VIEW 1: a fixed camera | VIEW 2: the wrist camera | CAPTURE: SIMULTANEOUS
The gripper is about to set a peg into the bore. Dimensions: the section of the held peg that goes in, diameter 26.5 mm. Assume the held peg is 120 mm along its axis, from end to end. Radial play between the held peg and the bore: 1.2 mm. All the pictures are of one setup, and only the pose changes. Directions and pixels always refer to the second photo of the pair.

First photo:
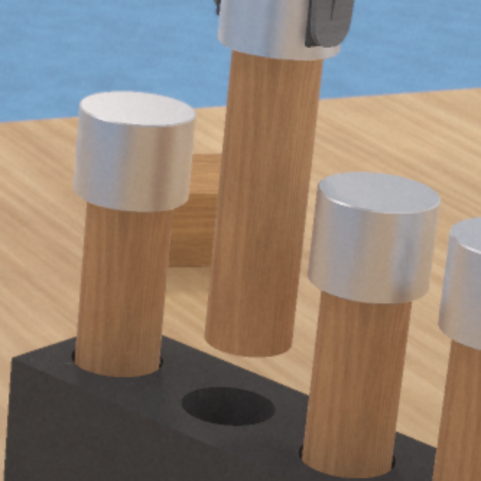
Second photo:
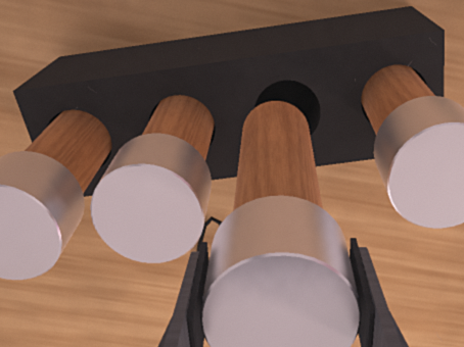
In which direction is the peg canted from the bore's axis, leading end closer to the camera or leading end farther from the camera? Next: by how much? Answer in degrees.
0°
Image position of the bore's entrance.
(287, 113)
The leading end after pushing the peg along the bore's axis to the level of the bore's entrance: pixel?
(275, 114)

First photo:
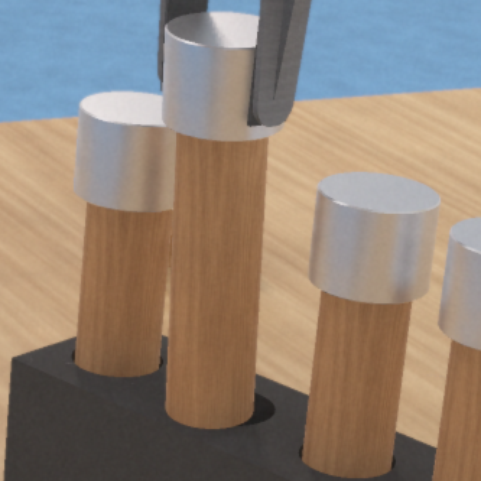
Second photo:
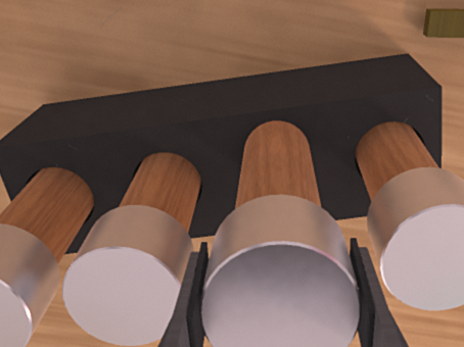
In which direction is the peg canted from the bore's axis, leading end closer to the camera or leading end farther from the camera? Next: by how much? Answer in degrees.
farther, 4°
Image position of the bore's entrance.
(277, 170)
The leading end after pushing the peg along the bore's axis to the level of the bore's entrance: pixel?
(276, 152)

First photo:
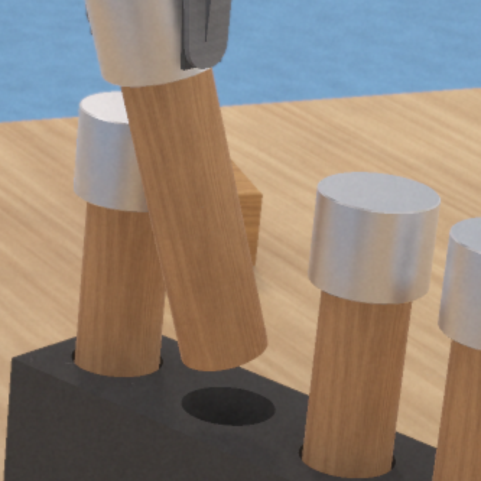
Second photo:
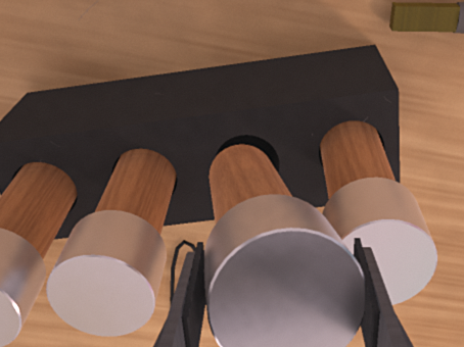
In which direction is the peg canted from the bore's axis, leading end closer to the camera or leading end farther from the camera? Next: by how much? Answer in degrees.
farther, 15°
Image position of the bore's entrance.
(247, 165)
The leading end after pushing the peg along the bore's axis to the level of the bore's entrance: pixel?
(243, 154)
